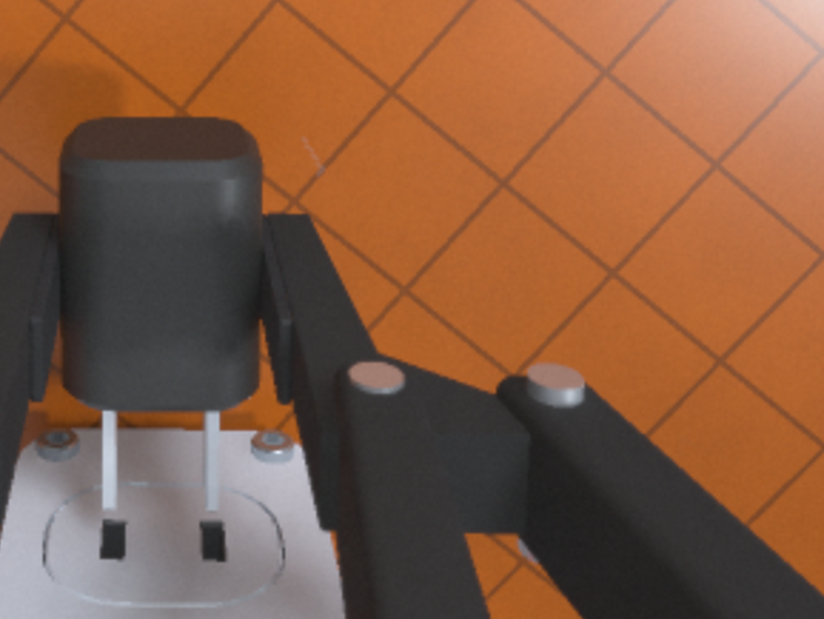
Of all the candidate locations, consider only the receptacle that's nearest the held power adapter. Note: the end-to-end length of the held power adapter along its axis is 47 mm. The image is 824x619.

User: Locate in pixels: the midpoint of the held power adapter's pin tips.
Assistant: [160, 497]
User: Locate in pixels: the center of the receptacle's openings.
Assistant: [163, 539]
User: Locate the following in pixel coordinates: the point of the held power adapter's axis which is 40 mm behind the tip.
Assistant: [160, 193]
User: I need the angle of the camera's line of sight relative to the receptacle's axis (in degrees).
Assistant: 54.8°
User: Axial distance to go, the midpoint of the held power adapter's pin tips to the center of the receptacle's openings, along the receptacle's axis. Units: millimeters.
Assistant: 6 mm
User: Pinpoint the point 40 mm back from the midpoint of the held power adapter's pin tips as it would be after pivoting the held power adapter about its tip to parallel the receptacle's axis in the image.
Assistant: [160, 193]
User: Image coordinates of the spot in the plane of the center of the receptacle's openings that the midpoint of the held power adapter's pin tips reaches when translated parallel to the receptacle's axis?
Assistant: [160, 541]
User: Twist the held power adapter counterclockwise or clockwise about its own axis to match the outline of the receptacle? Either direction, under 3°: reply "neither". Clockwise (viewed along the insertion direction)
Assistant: neither
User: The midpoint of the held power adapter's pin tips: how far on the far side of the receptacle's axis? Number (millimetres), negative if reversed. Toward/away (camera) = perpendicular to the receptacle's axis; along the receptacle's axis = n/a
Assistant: 0
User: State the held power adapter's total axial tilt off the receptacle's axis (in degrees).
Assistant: 0.1°
